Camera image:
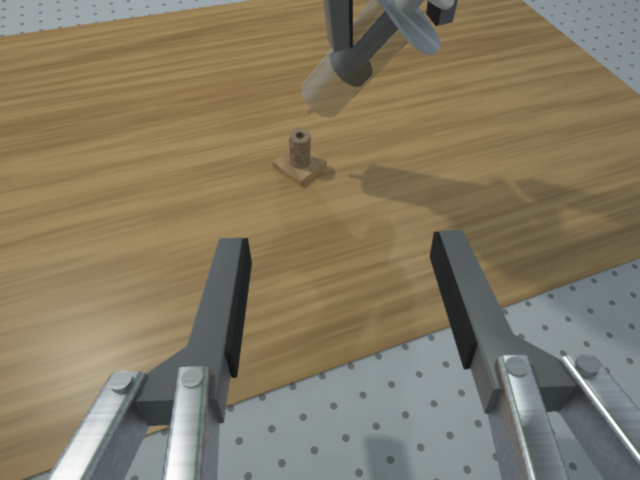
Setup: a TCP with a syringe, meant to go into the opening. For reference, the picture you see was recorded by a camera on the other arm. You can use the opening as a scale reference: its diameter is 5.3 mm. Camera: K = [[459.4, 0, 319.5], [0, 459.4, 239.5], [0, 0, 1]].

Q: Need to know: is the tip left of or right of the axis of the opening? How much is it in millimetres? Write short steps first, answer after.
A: Tip at (308, 111), opening at (299, 135)
Gap along the axis ≈ 15.4 mm
Pushed straight in, it lands at (308, 134)
Its miss has a component of 8.2 px right
Scale that way ≈ 1.78 px/mm
Offset = 8.2 / 1.78 = 4.6 mm
=> 4.6 mm right
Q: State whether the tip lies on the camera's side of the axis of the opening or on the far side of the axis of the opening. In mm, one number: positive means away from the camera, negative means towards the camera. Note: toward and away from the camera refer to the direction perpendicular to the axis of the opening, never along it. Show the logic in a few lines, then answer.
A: Tip at (308, 111), opening at (299, 135)
Gap along the axis ≈ 15.4 mm
Pushed straight in, it lands at (308, 134)
Its miss has a component of 1.2 px away from the camera
Scale that way ≈ 1.19 px/mm
Offset = 1.2 / 1.19 = 1.0 mm
=> 1.0
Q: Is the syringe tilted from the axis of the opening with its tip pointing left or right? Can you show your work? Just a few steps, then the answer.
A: Tip at (308, 111)
50 mm back along its center line: (367, 46)
If it were straight, that would be at (310, 21)
The difference has a component of 57.9 px right
At about 2.2 px/mm, that's 57.9 / 2.2 = 26.3 mm
Its back end leans asin(26.3 / 50) = 32° that way, so its tip points left
=> left
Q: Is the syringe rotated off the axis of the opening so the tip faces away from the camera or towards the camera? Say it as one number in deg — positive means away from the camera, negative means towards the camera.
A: 8
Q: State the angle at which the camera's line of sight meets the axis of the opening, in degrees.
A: 49
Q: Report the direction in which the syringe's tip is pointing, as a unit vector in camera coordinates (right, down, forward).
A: [-0.56, 0.40, 0.72]
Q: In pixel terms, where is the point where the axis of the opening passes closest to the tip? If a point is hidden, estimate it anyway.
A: (300, 113)
